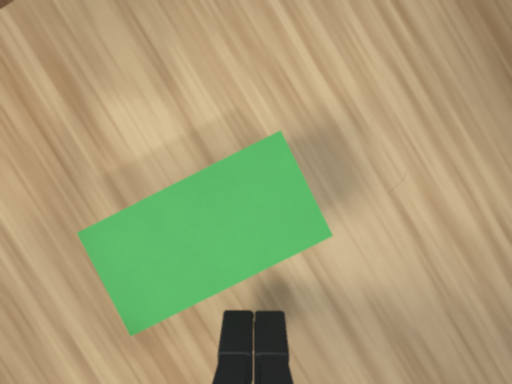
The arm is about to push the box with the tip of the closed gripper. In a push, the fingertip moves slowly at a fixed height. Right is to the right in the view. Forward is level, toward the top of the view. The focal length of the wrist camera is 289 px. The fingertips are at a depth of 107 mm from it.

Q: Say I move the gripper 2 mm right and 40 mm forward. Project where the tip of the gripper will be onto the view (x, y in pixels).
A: (259, 220)

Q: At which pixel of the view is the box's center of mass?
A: (214, 224)

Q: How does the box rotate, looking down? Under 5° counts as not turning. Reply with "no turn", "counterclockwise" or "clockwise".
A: counterclockwise
